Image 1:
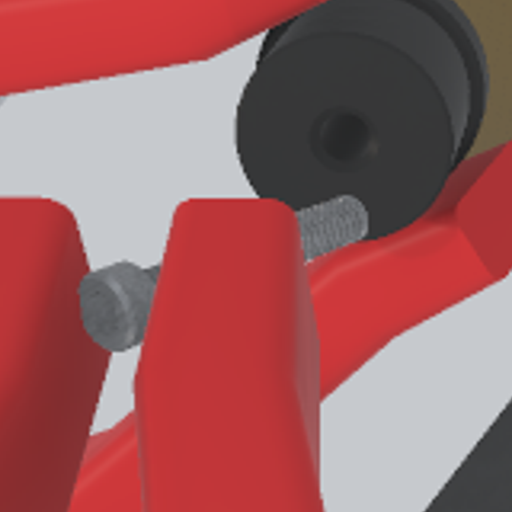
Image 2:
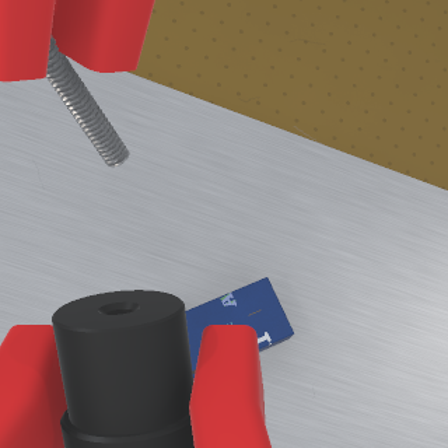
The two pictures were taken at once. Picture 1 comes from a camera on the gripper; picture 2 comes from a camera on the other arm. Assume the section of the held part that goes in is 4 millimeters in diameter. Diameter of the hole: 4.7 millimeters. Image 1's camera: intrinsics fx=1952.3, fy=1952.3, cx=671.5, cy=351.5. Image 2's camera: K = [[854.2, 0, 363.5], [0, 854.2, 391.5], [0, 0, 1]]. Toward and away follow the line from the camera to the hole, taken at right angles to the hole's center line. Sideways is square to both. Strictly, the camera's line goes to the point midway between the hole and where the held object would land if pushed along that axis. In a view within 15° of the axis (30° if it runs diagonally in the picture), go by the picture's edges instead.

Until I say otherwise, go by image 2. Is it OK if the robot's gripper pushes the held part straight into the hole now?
Not yet. Tilt the held part's tail end 23.7 deg right and 26.3 deg away from the camera, pivoting on its tip. Shift the held part 3.0 mm left and 2.6 mm towards the camera. Then guide it straight in.
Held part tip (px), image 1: (352,217)
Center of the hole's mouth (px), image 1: (343,140)
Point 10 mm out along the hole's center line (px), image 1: (327,170)
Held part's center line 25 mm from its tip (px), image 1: (117,308)
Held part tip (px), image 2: (118,158)
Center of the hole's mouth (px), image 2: (118,308)
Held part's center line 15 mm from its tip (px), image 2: (62,76)
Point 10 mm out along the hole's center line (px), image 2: (109,246)
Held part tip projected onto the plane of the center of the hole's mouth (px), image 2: (137,301)
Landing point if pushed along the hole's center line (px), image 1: (386,142)
